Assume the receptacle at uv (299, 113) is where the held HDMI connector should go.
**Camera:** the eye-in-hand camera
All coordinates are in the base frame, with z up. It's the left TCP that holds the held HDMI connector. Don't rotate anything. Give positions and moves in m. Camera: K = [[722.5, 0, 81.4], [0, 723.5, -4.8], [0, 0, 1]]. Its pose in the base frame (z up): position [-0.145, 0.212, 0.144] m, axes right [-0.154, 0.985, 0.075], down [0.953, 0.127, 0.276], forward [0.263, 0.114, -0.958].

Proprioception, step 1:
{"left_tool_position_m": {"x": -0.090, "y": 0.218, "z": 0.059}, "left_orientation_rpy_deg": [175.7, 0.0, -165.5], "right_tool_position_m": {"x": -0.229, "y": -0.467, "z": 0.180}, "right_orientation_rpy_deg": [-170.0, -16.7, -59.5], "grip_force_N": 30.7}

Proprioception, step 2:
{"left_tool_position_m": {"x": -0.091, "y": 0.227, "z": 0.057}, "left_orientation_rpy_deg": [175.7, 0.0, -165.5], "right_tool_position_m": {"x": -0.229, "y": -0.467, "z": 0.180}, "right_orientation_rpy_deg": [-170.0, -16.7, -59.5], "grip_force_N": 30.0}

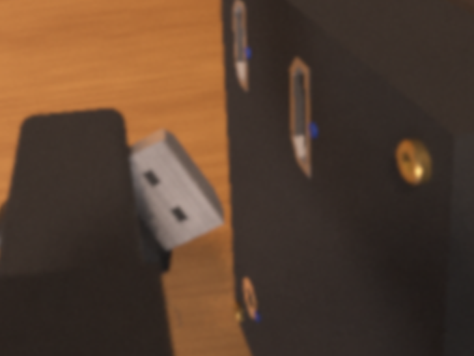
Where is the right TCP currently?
{"x": -0.229, "y": -0.467, "z": 0.180}

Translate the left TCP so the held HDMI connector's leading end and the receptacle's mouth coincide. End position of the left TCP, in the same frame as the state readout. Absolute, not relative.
{"x": -0.095, "y": 0.244, "z": 0.045}

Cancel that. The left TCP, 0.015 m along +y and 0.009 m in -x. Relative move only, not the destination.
{"x": -0.009, "y": 0.015, "z": 0.000}
